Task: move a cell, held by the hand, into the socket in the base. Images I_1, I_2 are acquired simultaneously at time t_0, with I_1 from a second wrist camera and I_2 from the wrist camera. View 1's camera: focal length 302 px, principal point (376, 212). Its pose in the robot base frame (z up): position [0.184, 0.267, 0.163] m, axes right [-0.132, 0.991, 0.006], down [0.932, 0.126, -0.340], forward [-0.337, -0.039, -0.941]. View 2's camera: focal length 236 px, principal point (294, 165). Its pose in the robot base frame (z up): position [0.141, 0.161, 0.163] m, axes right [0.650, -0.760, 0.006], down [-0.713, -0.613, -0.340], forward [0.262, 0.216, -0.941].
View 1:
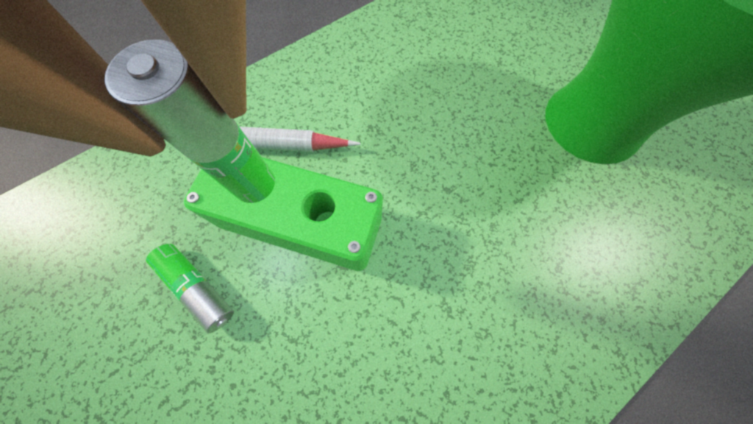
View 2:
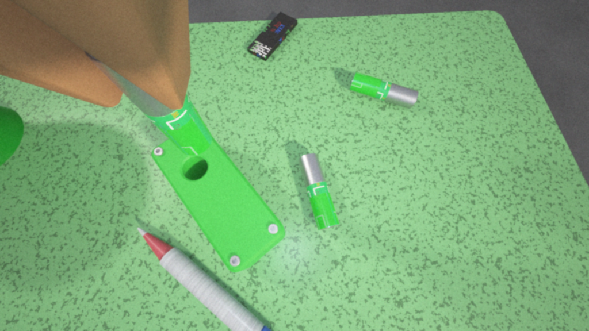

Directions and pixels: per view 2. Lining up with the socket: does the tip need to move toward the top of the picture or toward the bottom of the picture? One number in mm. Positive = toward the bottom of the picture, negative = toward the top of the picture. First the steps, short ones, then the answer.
Tip at (195, 140), socket at (194, 167)
Gap along the axis ≈ 39.6 mm
Pushed straight in, it lands at (221, 170)
Its miss has a component of 2.8 px toward the bottom of the picture
Scale that way ≈ 1.63 px/mm
Offset = 2.8 / 1.63 = 1.7 mm
Final answer: -1.7
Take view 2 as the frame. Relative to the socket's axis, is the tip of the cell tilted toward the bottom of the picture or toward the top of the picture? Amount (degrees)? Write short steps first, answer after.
Tip at (195, 140)
20 mm back along its center line: (174, 113)
If it were straight, that would be at (172, 115)
The difference has a component of 1.6 px toward the top of the picture
At about 2.55 px/mm, that's 1.6 / 2.55 = 0.6 mm
Its back end leans asin(0.6 / 20) = 2° that way, so its tip points toward the bottom of the picture
Final answer: 2 deg down
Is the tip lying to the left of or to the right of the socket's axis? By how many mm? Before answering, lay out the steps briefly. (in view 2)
Tip at (195, 140), socket at (194, 167)
Gap along the axis ≈ 39.6 mm
Pushed straight in, it lands at (221, 170)
Its miss has a component of 27.5 px right
Scale that way ≈ 1.71 px/mm
Offset = 27.5 / 1.71 = 16.1 mm
Final answer: 16.1 mm right
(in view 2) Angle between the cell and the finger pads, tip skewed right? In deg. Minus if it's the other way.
-1
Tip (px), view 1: (253, 183)
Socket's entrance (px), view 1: (319, 205)
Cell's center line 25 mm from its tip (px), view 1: (216, 144)
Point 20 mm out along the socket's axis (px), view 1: (310, 187)
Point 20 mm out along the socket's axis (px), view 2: (178, 154)
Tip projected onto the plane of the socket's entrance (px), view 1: (286, 220)
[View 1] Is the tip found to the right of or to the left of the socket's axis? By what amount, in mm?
14.4 mm left
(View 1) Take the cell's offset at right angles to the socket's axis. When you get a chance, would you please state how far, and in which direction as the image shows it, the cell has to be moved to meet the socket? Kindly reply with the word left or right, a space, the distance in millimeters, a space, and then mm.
right 14.4 mm
